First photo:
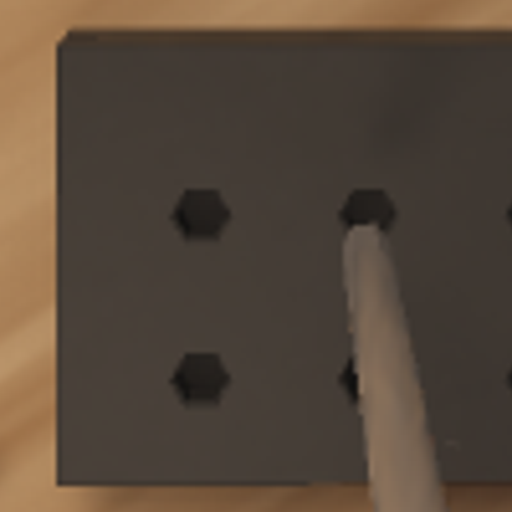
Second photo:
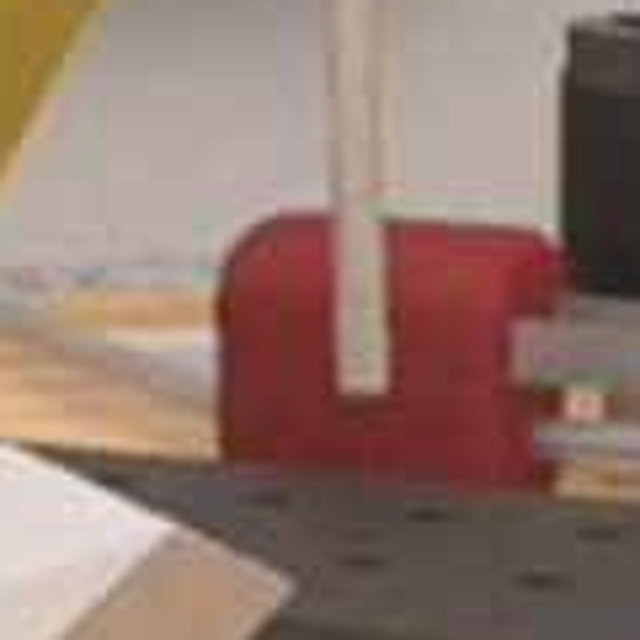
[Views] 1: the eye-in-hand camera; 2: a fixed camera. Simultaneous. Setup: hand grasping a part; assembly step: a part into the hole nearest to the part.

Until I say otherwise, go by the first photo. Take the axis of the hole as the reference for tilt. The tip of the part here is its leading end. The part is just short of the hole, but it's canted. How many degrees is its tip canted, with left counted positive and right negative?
+2°
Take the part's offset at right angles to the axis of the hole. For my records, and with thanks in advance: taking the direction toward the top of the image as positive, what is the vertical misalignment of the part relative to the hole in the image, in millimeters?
+1.3 mm
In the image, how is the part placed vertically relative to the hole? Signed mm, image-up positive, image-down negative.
+1.3 mm
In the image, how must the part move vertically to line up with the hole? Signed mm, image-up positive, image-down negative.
-1.3 mm
